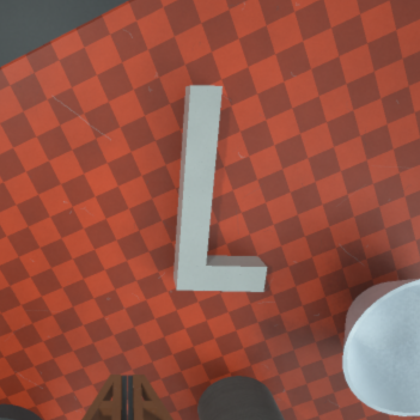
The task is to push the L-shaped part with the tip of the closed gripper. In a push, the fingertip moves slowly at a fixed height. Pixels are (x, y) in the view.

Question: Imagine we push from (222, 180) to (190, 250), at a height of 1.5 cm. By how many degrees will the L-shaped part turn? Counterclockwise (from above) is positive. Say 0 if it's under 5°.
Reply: 0

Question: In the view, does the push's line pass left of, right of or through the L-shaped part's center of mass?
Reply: Through it

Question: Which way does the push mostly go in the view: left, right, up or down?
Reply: down
